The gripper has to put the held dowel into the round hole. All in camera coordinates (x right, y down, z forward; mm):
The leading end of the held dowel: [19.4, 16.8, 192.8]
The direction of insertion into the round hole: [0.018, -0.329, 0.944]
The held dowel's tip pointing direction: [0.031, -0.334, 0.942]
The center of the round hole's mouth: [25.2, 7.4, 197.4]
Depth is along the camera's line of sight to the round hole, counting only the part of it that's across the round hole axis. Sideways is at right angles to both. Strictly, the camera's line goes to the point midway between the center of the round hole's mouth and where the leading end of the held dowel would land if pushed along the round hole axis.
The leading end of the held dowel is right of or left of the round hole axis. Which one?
Left
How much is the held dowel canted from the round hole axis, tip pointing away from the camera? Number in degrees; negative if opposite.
0
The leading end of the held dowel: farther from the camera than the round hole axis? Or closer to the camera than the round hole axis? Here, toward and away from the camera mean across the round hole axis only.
Farther
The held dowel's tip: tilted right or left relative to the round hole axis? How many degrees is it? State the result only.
1° right
